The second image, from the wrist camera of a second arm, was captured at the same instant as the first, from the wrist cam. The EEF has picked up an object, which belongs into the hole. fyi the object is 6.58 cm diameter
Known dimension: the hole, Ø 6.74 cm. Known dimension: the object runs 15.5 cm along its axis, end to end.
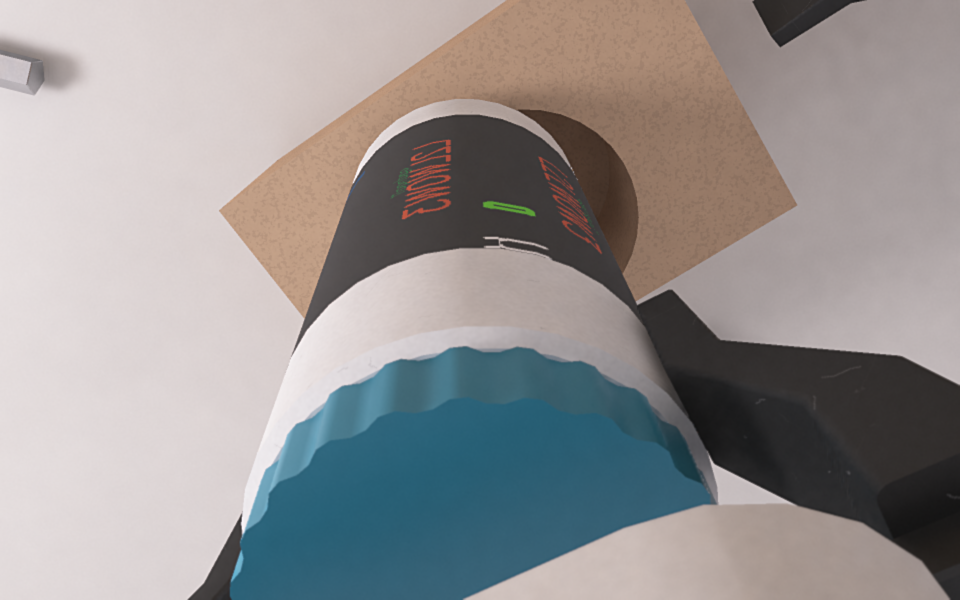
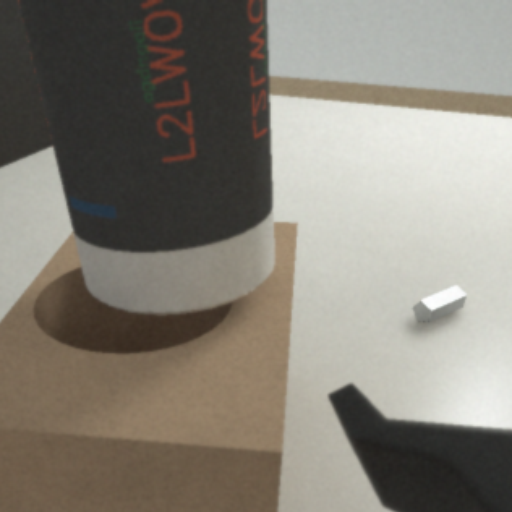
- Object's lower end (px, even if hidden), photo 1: (465, 211)
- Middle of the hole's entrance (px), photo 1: (525, 224)
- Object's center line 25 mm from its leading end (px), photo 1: (466, 242)
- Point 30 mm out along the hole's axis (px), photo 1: (529, 254)
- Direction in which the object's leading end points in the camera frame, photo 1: [-0.04, -0.41, 0.91]
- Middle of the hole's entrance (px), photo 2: (134, 298)
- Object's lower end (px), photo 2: (180, 270)
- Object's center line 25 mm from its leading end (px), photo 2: (171, 199)
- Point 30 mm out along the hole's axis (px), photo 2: (125, 213)
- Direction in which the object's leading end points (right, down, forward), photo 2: [0.09, 0.80, 0.59]
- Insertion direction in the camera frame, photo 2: [0.01, 0.80, 0.61]
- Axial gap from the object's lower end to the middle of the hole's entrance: 5.6 mm
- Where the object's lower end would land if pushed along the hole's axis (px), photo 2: (181, 284)
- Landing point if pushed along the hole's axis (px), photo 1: (465, 207)
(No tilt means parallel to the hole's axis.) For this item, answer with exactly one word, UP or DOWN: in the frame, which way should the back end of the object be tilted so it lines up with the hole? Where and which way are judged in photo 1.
UP
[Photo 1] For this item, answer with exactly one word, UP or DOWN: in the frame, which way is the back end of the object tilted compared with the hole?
DOWN
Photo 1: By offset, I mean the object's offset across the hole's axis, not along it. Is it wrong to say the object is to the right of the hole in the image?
Yes
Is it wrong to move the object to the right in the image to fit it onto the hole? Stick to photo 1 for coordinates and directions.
No
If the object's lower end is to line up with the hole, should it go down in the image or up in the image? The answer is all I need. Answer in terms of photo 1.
Down
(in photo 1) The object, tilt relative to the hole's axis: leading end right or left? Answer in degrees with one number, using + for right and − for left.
-2
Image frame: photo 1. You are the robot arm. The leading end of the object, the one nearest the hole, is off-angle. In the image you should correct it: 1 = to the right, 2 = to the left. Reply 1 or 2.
1
